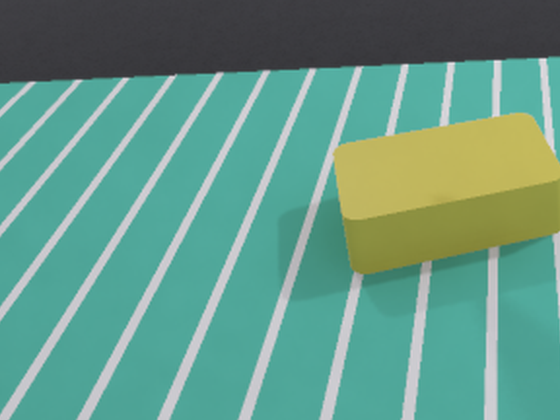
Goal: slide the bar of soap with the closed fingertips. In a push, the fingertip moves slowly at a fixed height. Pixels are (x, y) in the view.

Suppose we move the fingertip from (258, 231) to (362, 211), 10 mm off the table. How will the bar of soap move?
It slides along with almost no turn.
